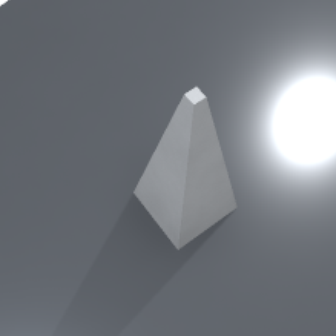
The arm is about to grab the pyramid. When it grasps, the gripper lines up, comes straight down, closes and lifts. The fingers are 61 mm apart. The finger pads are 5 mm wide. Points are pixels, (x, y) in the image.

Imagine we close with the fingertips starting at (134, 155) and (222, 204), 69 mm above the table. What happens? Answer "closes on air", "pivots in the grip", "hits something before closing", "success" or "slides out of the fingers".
slides out of the fingers
